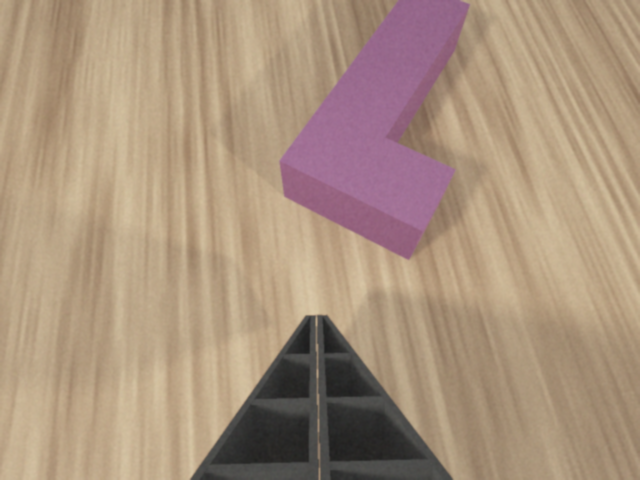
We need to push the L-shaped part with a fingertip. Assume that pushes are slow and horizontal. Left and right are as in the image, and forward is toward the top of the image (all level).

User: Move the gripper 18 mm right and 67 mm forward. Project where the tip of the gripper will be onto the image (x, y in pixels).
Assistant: (367, 156)

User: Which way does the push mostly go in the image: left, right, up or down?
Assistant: up

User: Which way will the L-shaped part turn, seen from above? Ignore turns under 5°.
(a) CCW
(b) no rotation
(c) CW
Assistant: b
